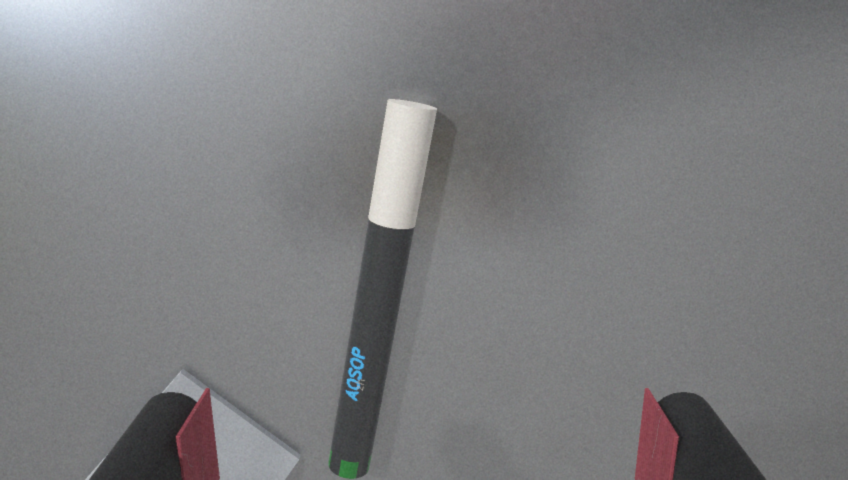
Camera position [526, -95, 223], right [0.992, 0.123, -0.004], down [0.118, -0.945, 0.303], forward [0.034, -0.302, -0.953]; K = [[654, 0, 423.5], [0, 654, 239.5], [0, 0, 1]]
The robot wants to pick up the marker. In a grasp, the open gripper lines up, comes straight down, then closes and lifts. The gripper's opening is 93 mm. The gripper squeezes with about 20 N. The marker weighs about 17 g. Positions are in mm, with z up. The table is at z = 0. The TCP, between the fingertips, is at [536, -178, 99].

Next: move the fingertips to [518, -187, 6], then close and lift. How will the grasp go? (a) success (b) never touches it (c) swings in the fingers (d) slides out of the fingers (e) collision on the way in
a

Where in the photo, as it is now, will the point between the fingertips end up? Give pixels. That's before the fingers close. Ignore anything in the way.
[375, 296]

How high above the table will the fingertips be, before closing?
6 mm
